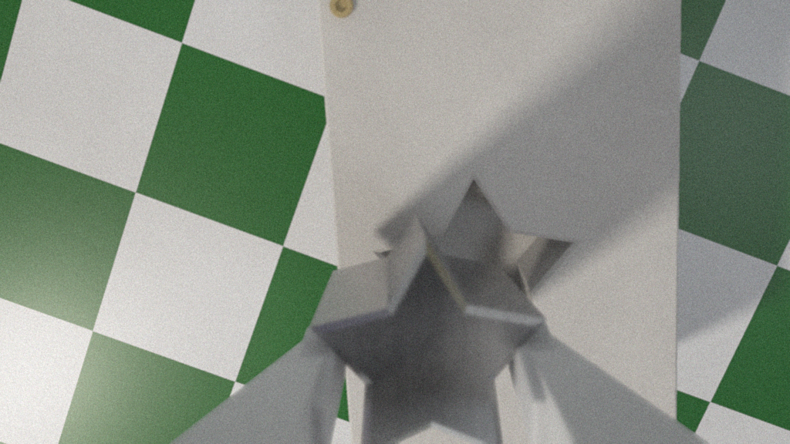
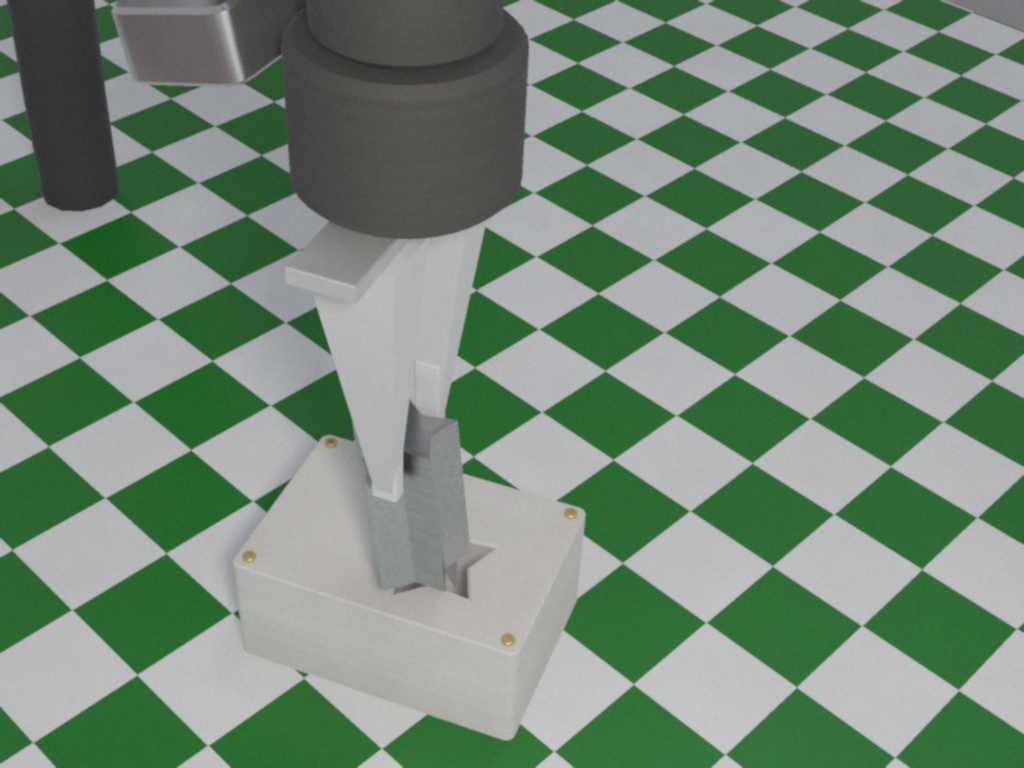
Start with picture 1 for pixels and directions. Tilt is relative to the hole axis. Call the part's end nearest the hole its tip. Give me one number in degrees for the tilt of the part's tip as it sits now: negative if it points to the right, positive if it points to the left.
+3°

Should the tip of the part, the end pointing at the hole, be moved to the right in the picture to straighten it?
Yes

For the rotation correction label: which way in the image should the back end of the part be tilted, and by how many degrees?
Left, 3°

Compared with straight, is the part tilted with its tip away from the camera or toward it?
It's tilted with its tip away from the camera.

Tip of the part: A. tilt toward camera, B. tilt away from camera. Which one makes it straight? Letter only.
A

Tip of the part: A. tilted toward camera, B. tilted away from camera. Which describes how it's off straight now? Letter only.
B

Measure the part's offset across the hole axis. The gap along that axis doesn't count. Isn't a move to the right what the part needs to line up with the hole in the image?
Yes

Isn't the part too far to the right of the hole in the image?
No

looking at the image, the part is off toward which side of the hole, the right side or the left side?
the left side
